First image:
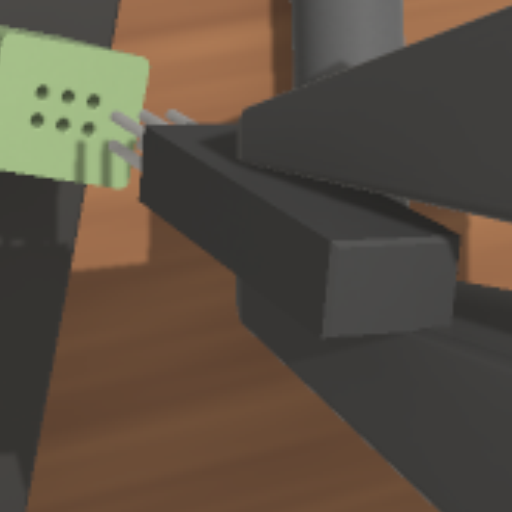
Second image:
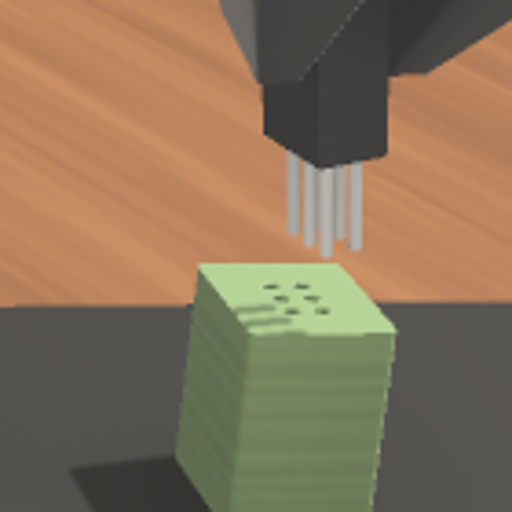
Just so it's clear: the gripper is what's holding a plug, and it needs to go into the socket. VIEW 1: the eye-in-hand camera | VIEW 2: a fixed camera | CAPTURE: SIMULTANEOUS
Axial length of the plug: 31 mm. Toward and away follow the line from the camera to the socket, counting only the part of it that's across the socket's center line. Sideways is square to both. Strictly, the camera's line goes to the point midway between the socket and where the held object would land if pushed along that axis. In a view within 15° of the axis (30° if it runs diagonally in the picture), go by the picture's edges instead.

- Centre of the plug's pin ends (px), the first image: (142, 130)
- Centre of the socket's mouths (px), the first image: (66, 111)
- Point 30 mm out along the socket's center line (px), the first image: (279, 193)
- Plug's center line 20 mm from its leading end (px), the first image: (285, 220)
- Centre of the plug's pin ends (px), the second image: (324, 240)
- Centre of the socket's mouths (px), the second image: (295, 297)
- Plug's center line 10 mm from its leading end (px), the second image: (324, 119)
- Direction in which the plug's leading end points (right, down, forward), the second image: [0.02, 0.93, 0.37]
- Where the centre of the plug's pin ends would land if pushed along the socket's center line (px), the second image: (314, 317)
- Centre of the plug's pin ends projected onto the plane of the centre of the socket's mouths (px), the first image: (105, 116)

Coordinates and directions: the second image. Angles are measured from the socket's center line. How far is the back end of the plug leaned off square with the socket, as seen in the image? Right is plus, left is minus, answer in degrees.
-6.6°

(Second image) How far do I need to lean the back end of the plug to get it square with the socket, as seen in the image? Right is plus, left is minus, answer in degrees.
6.6°

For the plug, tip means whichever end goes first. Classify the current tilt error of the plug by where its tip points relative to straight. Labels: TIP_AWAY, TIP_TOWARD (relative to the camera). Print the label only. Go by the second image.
TIP_AWAY

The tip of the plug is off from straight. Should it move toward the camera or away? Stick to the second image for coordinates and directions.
toward

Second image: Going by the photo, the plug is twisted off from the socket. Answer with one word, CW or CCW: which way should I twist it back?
CW

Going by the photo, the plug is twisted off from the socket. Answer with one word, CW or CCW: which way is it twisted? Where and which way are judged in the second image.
CCW

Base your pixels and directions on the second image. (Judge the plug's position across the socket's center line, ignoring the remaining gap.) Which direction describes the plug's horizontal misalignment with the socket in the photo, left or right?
Right

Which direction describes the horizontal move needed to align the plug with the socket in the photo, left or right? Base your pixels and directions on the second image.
Left

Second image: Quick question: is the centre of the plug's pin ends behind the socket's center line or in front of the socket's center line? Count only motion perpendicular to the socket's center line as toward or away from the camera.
In front
